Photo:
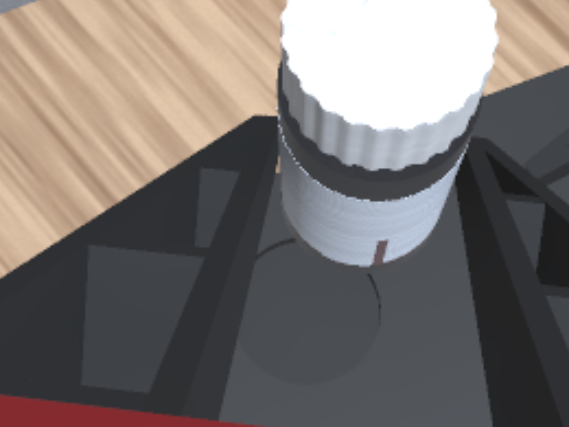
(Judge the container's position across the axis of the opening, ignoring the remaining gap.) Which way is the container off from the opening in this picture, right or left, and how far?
Right, 6.9 mm
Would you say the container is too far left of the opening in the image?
No
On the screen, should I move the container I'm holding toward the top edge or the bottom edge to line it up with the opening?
bottom
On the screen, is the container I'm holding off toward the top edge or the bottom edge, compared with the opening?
top
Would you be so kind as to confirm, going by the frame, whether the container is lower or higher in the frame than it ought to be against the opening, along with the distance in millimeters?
Higher, 8.3 mm
